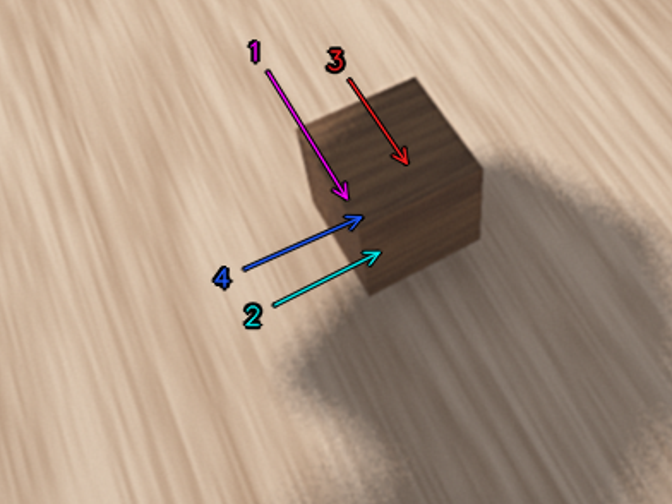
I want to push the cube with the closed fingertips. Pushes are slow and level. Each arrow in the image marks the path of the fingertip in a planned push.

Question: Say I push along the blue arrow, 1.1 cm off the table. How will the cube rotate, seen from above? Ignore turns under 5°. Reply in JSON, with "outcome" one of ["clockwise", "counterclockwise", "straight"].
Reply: {"outcome": "straight"}
